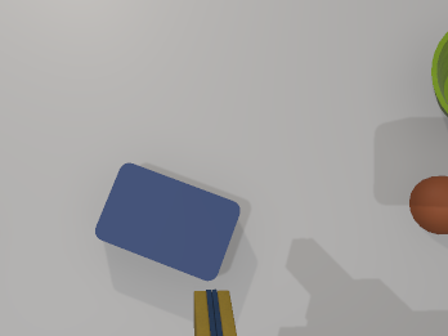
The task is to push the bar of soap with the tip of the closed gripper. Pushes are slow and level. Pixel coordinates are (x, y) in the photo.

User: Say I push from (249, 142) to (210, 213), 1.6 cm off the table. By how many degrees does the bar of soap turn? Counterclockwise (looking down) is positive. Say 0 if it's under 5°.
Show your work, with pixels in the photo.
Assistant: In the photo, it goes mostly down.
The center of mass is at (168, 222).
The push's line passes right of the center of mass.
Pushing down, right of the center of mass, turns it clockwise.
Answer: -26
